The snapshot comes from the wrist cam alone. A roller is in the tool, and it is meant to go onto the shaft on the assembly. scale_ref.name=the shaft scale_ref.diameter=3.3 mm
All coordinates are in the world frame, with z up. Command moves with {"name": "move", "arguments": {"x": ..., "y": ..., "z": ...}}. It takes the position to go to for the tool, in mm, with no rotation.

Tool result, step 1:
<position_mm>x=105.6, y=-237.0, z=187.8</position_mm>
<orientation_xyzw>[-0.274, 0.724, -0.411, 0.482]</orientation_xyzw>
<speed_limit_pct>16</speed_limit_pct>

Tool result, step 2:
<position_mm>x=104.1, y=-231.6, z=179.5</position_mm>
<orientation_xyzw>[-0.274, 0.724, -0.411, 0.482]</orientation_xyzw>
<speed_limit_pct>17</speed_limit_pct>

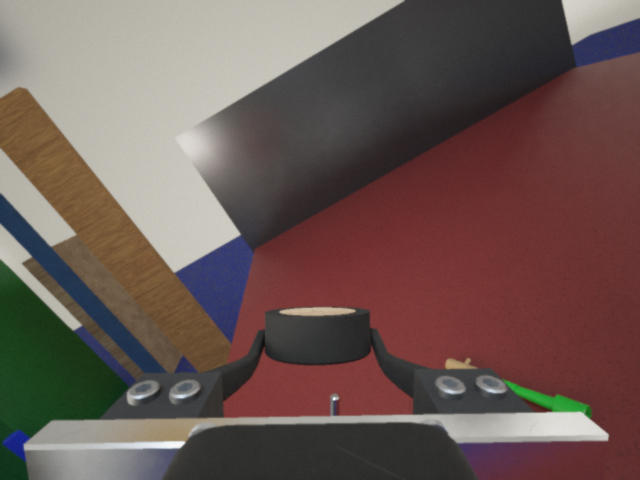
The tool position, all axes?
x=104.1, y=-231.6, z=179.5
